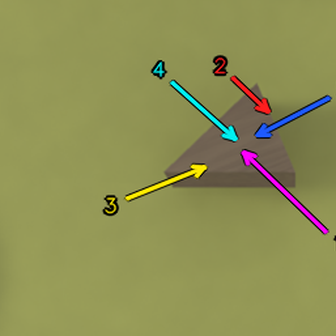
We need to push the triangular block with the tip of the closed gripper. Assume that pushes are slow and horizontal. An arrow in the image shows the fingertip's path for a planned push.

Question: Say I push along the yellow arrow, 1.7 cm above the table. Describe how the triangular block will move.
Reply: It slides along with almost no turn.
